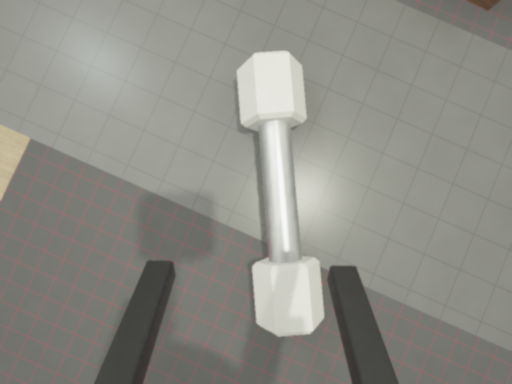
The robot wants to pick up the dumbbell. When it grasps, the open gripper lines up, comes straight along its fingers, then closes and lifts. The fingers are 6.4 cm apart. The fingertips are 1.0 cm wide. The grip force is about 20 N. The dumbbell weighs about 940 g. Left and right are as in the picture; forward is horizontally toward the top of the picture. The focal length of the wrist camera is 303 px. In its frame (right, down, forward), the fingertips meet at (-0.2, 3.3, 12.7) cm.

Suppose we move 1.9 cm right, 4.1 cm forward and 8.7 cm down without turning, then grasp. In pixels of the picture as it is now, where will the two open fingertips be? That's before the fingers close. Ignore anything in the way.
(233, 185) and (323, 188)

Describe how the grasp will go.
It slips out of the fingers as they lift.

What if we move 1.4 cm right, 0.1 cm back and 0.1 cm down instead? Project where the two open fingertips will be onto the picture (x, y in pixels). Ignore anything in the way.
(208, 270) and (360, 275)

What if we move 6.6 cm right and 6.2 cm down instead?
(307, 248) and (409, 250)
